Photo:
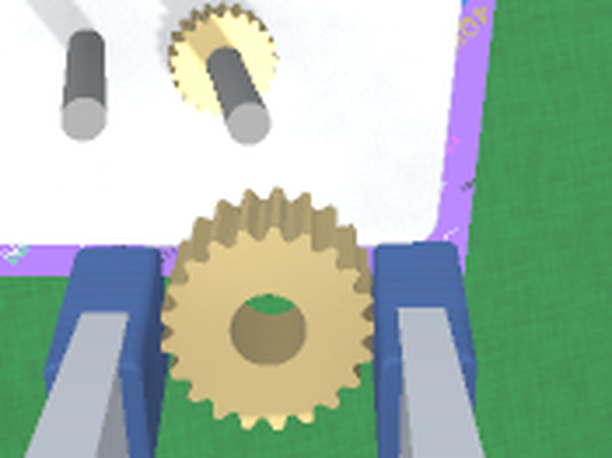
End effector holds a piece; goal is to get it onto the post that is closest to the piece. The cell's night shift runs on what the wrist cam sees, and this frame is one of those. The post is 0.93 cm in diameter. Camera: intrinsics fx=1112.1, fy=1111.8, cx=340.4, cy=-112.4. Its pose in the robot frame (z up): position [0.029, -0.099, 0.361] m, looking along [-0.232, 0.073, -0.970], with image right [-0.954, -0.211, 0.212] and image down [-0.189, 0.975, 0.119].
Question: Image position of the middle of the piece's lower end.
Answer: [272, 281]
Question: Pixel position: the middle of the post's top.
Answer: [249, 124]
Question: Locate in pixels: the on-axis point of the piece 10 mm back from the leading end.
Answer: [269, 320]
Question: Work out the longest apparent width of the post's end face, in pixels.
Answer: 44 px
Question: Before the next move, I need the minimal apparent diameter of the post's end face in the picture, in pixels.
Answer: 41 px
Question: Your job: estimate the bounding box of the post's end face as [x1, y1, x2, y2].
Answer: [227, 102, 270, 145]
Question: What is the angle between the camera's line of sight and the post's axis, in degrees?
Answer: 20°
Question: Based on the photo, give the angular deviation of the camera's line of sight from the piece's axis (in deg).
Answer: 28°
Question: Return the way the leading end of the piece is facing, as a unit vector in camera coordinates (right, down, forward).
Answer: [-0.02, -0.15, 0.99]
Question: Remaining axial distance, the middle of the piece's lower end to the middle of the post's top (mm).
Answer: 83 mm
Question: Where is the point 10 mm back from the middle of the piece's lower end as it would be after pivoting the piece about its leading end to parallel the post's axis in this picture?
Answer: [284, 317]
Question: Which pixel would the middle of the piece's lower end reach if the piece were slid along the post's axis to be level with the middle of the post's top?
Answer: [211, 98]
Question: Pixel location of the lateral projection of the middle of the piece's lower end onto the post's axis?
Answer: [328, 318]
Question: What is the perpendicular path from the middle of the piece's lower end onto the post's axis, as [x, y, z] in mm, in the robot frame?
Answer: [-9.0, 4.4, 0.0]
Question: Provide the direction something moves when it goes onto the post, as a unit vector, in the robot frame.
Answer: [0.00, 0.00, -1.00]
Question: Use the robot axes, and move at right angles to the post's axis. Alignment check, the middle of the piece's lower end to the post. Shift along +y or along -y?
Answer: +y
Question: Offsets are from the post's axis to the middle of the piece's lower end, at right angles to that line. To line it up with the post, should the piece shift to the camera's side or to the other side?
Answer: the other side
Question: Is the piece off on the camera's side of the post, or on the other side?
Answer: the camera's side
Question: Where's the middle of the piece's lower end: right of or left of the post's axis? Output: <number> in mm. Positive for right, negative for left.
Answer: -5
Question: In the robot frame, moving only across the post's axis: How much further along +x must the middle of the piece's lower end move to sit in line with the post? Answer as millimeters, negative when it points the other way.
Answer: -9
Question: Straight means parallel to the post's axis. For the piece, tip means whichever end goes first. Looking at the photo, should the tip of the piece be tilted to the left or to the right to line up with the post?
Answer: To the left.
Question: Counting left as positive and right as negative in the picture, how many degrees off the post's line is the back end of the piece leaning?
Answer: 11°
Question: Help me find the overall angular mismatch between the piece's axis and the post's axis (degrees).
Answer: 11°
